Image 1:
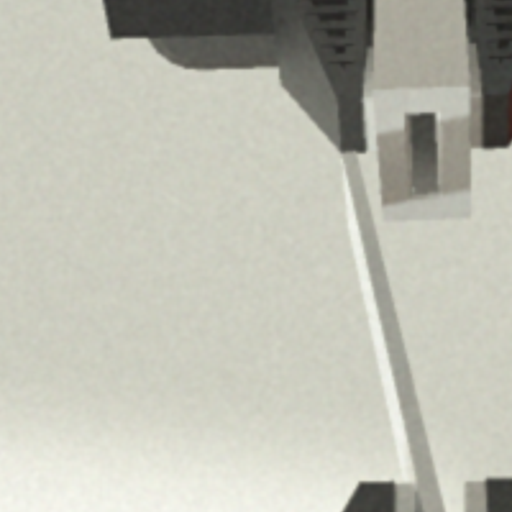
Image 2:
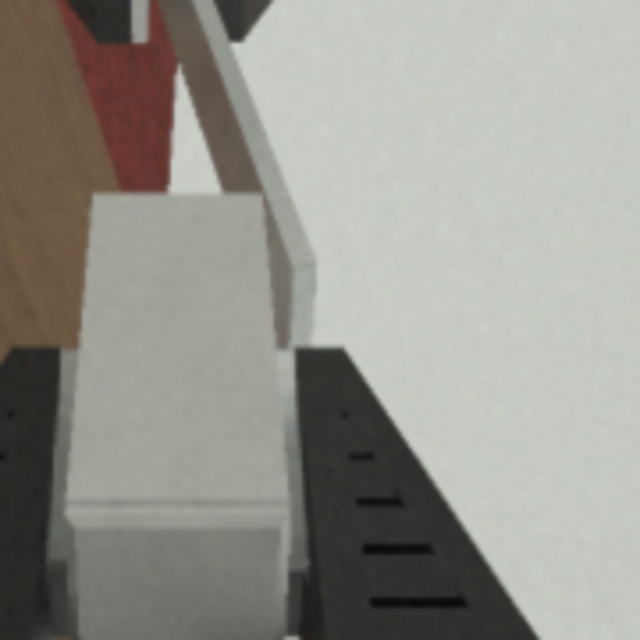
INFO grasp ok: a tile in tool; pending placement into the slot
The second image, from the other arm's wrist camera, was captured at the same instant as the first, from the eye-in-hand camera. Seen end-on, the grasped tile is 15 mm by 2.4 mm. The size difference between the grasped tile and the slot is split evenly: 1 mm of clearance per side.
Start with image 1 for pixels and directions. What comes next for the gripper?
Swing the tile's rear end 9.7° left and 4.5° to the far side, pivoting on its leading end. Shift the tile 12 mm right and 4 mm to the near side. Then push it straight in.
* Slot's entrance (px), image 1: (424, 157)
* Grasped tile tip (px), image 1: (352, 189)
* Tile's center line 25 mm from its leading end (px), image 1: (375, 290)
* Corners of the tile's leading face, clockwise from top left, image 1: (341, 152), (356, 150), (362, 224), (348, 226)
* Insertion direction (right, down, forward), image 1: [-0.02, -0.70, 0.71]
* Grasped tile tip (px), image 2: (302, 326)
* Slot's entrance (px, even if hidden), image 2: (177, 320)
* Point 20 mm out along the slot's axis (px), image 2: (177, 202)
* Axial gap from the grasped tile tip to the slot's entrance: 3 mm
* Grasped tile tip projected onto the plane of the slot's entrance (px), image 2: (304, 349)
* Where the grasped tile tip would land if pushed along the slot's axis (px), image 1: (352, 175)
